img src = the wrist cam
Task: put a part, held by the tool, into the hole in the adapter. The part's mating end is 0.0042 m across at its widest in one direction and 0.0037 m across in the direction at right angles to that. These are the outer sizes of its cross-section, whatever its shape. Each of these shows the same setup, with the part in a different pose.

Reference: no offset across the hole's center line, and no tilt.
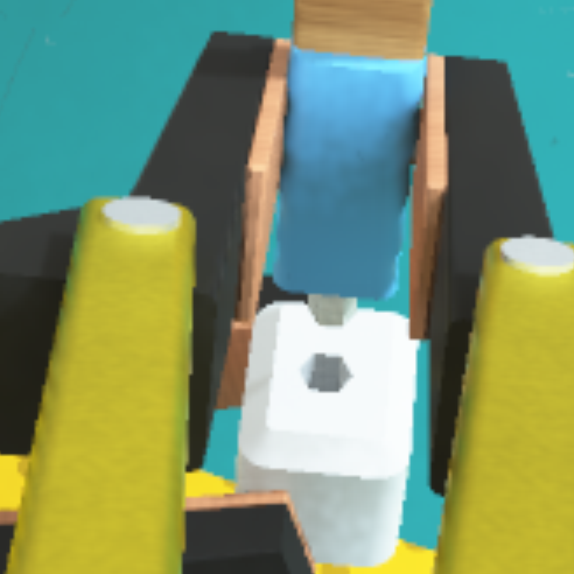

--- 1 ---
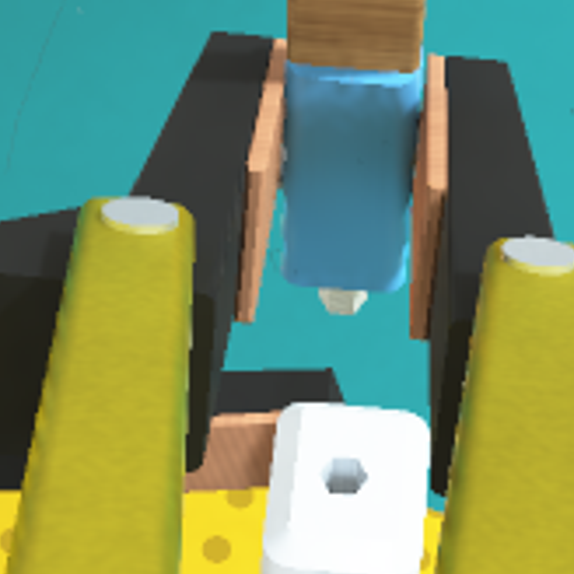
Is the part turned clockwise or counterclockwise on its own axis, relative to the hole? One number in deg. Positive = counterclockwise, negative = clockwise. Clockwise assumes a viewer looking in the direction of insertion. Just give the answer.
0
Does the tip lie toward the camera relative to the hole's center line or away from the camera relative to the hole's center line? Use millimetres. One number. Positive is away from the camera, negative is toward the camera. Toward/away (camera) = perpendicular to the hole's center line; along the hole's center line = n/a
+0.1
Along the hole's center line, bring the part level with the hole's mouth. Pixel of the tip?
(325, 472)

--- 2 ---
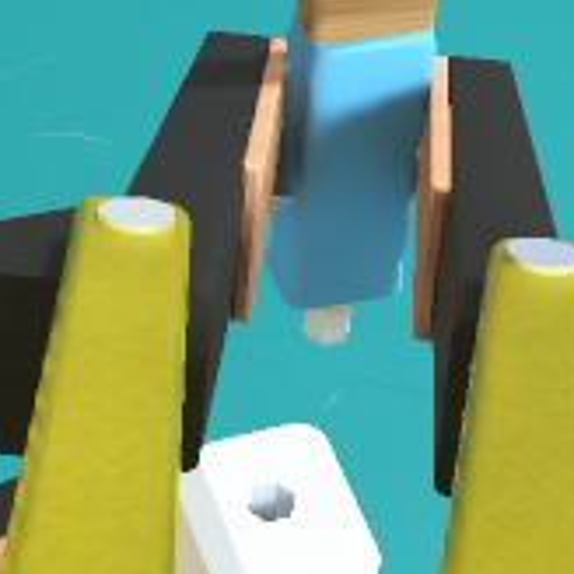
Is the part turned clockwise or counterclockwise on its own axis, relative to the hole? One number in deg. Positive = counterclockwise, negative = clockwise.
-1
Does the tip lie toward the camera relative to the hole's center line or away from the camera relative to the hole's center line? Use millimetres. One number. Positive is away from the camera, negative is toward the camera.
+3.9
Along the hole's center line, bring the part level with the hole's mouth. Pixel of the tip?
(311, 471)

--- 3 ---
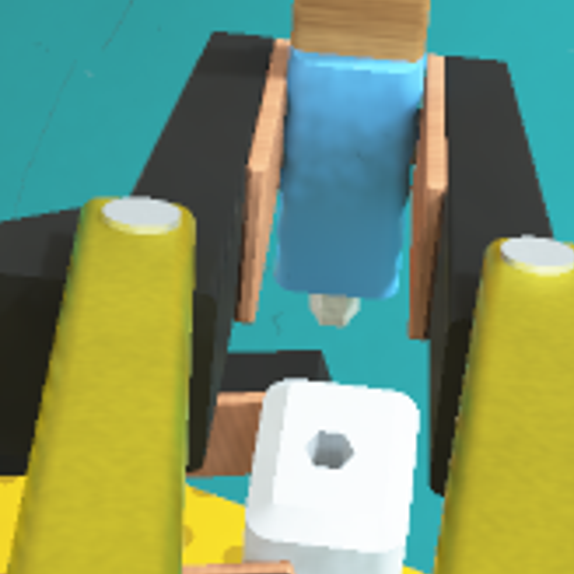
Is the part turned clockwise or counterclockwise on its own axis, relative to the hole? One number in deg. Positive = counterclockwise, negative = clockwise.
+2
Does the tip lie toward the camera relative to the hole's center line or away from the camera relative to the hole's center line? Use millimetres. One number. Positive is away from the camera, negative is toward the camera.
-2.0
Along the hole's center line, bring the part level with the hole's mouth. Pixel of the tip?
(317, 466)

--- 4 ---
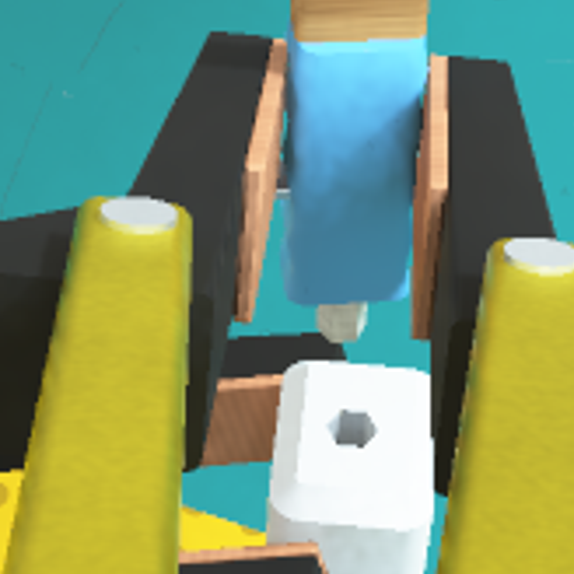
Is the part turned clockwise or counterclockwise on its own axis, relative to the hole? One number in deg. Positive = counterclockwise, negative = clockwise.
+11
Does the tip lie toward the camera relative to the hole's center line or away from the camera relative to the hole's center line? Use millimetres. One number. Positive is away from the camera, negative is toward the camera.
-4.3
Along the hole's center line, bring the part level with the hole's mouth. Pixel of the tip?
(328, 463)

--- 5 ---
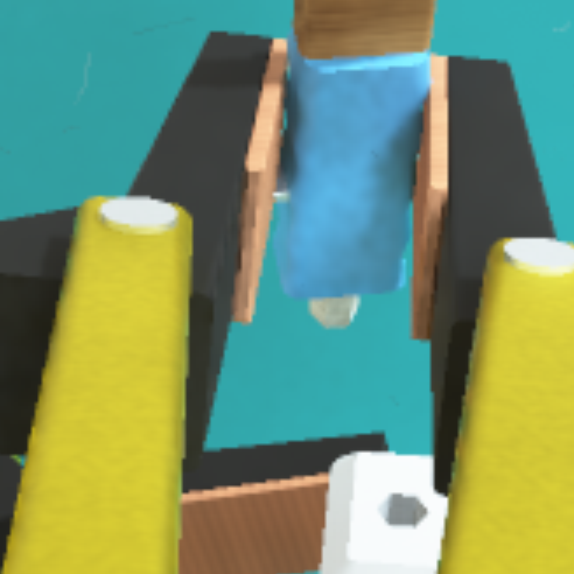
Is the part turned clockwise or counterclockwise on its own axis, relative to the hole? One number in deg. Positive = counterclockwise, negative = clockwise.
+14
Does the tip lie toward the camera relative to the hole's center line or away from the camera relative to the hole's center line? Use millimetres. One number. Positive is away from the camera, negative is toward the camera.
+0.6
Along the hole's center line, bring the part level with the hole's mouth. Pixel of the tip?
(322, 500)

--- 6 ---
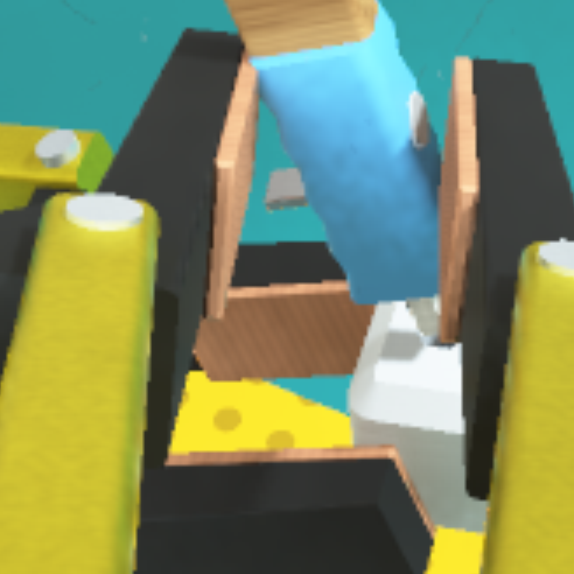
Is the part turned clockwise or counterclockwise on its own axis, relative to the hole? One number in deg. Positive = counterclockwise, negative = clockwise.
+6
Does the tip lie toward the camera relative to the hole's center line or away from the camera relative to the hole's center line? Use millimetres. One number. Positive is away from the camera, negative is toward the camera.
-2.0
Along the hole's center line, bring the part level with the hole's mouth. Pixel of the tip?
(438, 346)
